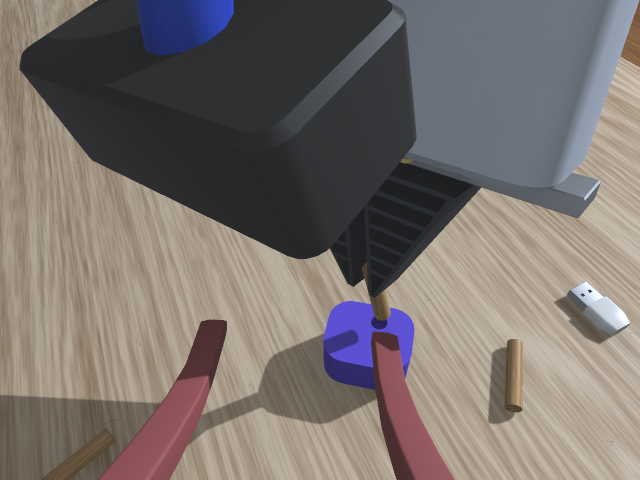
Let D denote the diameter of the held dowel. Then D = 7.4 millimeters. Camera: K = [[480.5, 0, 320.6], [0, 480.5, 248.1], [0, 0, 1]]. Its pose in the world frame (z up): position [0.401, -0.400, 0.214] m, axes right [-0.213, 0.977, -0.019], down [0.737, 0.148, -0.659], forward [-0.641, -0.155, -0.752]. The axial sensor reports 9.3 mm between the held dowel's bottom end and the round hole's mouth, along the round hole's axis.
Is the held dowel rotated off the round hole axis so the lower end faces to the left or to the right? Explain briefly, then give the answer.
Lower end at (382, 313)
10 mm back along its center line: (379, 301)
If it were straight, that would be at (384, 300)
The difference has a component of 4.5 px to the left
At about 2.31 px/mm, that's 4.5 / 2.31 = 1.9 mm
Its upper end leans asin(1.9 / 10) = 11° that way, so its lower end points to the right
Answer: right
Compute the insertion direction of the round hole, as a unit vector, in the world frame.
[0.00, 0.00, -1.00]
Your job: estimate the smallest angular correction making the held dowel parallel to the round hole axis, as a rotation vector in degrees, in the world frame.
[-11, -4, 0]
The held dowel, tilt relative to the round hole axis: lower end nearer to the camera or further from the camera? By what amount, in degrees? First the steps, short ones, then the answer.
Lower end at (382, 313)
10 mm back along its center line: (379, 301)
If it were straight, that would be at (384, 300)
The difference has a component of 1.2 px nearer to the camera
At about 1.88 px/mm, that's 1.2 / 1.88 = 0.6 mm
Its upper end leans asin(0.6 / 10) = 3° that way, so its lower end points further from the camera
Answer: further, 3 deg
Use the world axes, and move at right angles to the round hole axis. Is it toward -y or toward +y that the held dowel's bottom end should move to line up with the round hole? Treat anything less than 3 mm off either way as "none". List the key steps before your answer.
Move to the right ≈ -0.9 mm, along [-0.02, 1.00, 0.00]
Move further from the camera ≈ 1.1 mm, along [-1.00, -0.02, 0.00]
y: -0.9 × 1.0 + 1.1 × -0.02 = -0.9 mm
Answer: none
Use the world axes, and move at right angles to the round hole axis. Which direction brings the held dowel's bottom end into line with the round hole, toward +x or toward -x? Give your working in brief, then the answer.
Move to the right ≈ -0.9 mm, along [-0.02, 1.00, 0.00]
Move further from the camera ≈ 1.1 mm, along [-1.00, -0.02, 0.00]
x: -0.9 × -0.02 + 1.1 × -1.0 = -1.1 mm
Answer: -x
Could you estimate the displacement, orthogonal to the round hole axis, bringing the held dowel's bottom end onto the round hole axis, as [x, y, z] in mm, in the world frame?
[-1.0, -1.0, 0.0]
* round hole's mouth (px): (379, 322)
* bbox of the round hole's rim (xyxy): [370, 315, 387, 329]
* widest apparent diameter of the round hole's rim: 17 px
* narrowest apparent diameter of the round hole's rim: 14 px
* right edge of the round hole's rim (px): (387, 323)
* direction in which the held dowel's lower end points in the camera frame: [0.22, 0.62, 0.75]
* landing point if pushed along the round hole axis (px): (380, 324)
